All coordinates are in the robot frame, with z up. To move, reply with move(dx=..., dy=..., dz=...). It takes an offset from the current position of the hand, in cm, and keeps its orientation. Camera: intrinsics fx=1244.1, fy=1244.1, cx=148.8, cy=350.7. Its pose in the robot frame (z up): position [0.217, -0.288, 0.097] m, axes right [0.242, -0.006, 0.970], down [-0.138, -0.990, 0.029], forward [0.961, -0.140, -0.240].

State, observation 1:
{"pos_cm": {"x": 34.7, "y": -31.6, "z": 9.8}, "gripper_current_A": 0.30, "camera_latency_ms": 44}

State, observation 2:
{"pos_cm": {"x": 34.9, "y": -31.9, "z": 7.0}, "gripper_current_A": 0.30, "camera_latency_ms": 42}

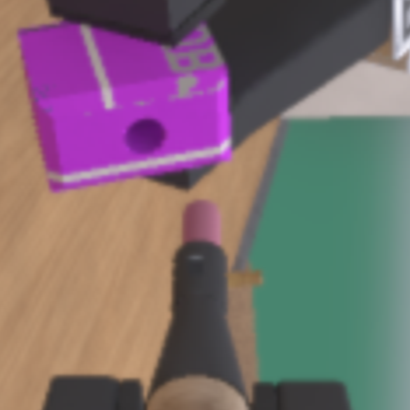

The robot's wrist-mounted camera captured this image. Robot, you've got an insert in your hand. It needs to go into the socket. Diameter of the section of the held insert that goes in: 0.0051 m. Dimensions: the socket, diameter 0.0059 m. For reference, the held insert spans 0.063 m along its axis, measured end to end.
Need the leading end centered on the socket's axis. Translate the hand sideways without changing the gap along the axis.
move(dx=-0.5, dy=0.4, dz=-0.4)
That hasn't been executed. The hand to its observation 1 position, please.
move(dx=-0.2, dy=0.3, dz=2.8)
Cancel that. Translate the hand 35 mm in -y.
move(dx=0.0, dy=-3.5, dz=0.0)
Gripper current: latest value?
0.30 A
